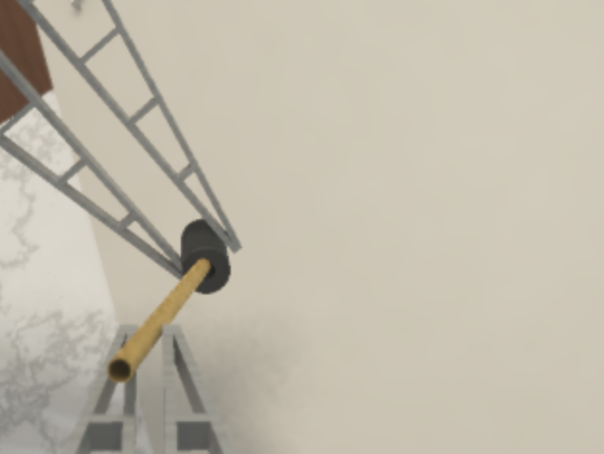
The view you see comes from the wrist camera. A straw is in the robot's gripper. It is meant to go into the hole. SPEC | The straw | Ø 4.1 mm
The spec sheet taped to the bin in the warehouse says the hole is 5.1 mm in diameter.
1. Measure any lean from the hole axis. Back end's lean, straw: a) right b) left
b

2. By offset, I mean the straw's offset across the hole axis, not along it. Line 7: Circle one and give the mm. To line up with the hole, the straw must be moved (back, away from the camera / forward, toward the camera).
Back, away from the camera, 3 mm

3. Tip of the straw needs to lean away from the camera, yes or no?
No

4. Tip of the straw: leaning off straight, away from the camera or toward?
Away

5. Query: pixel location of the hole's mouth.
(206, 271)

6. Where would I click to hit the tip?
(202, 266)

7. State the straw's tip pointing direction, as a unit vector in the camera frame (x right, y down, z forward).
[0.11, -0.17, 0.98]

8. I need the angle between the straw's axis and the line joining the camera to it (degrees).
11

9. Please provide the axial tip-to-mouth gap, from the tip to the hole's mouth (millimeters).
6

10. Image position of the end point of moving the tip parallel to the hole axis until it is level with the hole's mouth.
(202, 259)

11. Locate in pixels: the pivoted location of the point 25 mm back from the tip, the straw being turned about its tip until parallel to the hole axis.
(205, 295)

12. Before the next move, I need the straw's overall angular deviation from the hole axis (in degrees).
12
